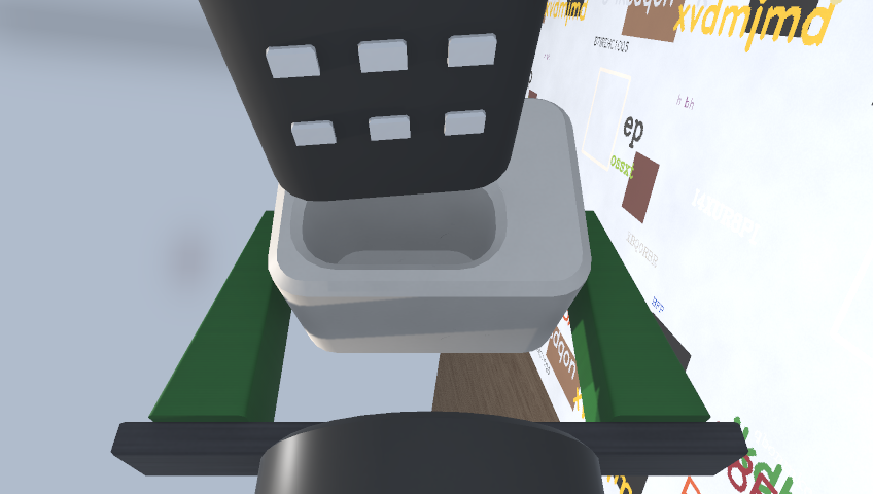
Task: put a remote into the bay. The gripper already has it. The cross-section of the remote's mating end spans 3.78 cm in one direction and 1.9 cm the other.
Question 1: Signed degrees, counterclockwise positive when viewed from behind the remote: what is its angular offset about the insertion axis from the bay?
+5
